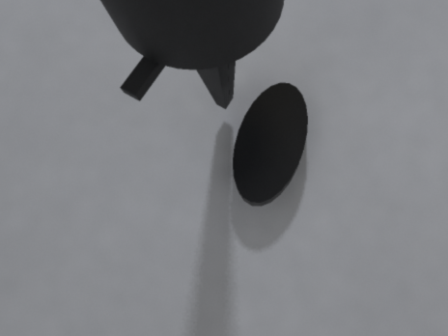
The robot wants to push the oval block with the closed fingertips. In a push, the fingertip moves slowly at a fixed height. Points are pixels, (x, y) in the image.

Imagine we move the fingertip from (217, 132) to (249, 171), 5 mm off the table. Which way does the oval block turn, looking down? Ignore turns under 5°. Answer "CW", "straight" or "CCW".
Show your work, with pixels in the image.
In the image, it goes mostly down.
The center of mass is at (270, 142).
The push's line passes left of the center of mass.
Pushing down, left of the center of mass, turns it counterclockwise.
Answer: CCW
